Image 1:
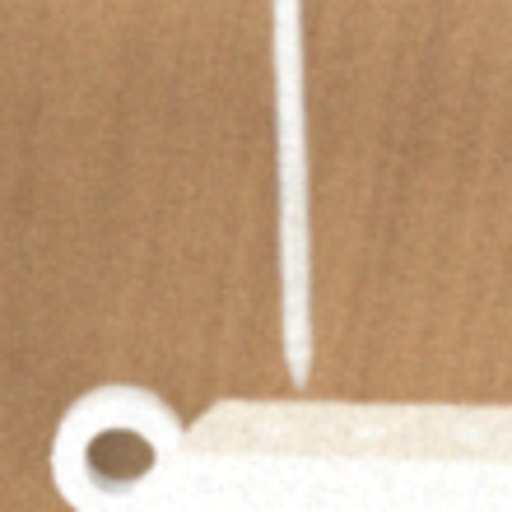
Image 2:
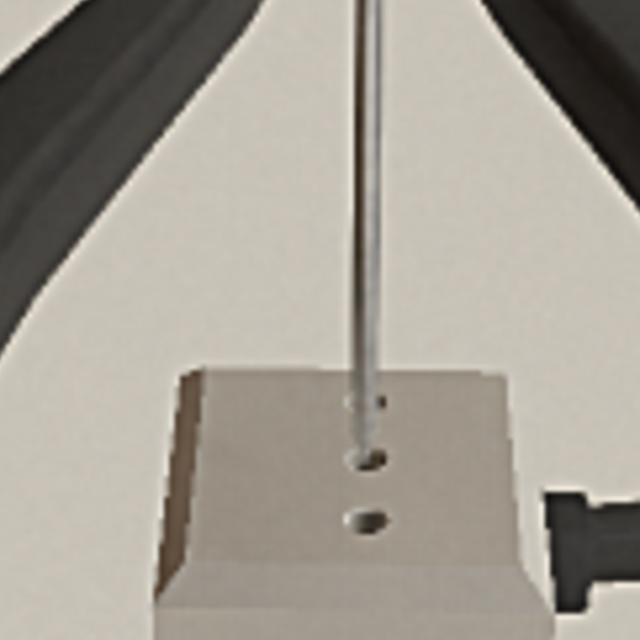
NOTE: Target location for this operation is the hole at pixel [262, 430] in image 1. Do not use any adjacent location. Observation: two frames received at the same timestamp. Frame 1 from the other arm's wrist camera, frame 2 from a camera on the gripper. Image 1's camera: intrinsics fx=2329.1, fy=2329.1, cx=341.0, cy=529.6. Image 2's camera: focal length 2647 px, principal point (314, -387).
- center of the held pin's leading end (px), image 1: (300, 391)
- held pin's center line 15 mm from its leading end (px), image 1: (292, 170)
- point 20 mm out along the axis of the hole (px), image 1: (262, 136)
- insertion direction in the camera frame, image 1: [-0.01, 0.98, 0.22]
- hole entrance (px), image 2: (366, 520)
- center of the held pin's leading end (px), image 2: (363, 463)
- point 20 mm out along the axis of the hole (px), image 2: (369, 261)
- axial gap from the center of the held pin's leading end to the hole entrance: 2.7 mm
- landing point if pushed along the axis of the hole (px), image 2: (363, 496)
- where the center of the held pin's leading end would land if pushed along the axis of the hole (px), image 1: (300, 430)
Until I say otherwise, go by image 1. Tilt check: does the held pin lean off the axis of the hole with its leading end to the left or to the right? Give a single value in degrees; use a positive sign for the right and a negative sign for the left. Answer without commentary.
2
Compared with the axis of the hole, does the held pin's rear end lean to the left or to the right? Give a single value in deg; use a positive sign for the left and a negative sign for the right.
2
